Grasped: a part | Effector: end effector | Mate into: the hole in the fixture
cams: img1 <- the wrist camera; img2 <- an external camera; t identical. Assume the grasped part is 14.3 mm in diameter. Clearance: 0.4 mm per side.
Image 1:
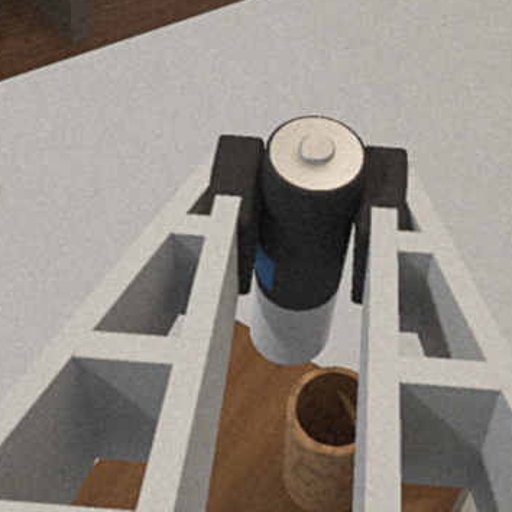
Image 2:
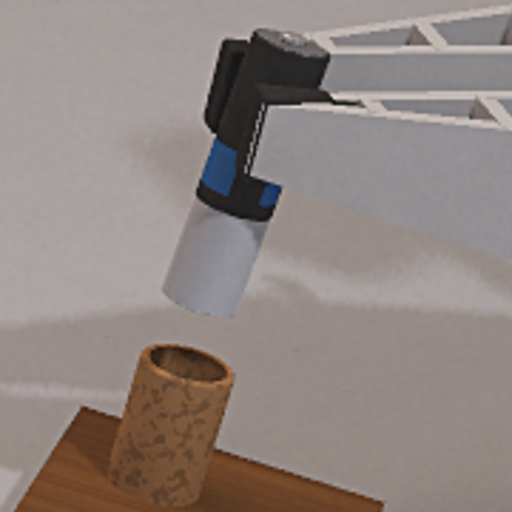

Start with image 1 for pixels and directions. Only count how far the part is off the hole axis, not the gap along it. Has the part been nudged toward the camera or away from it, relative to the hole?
Away from it
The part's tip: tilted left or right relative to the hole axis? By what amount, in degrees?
3° left
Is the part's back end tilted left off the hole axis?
no
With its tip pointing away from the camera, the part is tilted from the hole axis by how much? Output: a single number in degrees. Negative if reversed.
+5
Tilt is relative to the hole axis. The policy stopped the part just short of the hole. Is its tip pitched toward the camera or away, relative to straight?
Its tip is pitched away from the camera.
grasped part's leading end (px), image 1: x=289, y=329
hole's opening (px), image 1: x=335, y=408
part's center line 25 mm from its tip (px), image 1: x=301, y=252
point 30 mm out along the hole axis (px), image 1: x=348, y=316
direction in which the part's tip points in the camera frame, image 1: [-0.11, 0.68, 0.72]
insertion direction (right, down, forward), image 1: [-0.07, 0.74, 0.67]
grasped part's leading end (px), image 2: x=198, y=302
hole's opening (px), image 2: x=188, y=364
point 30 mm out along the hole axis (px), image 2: x=232, y=216
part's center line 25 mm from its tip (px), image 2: x=244, y=174
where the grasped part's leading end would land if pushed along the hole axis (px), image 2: x=174, y=383
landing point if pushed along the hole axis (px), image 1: x=286, y=377
